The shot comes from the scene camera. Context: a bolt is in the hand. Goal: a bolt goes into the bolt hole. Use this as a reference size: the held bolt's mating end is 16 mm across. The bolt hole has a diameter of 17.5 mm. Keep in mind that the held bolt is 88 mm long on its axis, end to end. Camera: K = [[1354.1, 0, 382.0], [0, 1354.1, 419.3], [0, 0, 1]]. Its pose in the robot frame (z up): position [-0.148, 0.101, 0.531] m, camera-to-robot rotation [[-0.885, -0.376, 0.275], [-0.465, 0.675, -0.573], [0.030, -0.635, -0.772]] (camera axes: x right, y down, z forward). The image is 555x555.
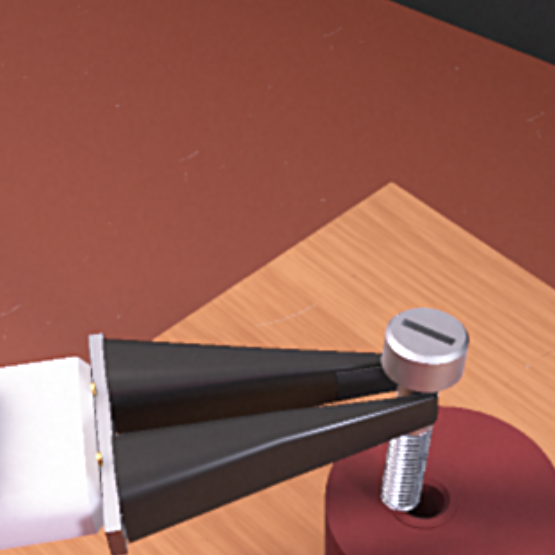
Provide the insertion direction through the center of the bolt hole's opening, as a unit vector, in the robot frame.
[0.00, 0.00, -1.00]
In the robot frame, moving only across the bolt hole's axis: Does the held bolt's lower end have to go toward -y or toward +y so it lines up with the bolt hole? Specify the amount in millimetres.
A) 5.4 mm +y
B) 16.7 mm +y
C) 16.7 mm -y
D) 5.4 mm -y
D
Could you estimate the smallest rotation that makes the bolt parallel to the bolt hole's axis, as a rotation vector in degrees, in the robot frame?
[-8, 1, 0]
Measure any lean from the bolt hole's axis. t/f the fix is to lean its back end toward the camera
true
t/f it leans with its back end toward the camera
false
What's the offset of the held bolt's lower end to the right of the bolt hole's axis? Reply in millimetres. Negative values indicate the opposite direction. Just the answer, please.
-9.5
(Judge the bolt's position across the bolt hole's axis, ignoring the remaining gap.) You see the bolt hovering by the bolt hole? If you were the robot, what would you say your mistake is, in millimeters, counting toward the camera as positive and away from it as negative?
+1.7 mm
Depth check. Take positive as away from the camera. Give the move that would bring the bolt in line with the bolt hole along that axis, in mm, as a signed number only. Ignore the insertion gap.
+1.7
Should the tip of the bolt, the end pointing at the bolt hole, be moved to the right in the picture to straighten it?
Yes
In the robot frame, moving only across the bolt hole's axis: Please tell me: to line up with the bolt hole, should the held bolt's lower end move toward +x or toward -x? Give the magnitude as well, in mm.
8.1 mm -x
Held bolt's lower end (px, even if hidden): [400, 497]
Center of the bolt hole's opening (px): [423, 498]
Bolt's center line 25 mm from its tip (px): [407, 453]
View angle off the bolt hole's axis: 36°
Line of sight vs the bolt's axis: 43°
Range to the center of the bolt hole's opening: 55.0 cm
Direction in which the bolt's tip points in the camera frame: [-0.11, 0.72, 0.69]
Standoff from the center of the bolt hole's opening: 1.7 mm
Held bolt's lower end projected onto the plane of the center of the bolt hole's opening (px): [399, 499]
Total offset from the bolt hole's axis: 9.7 mm
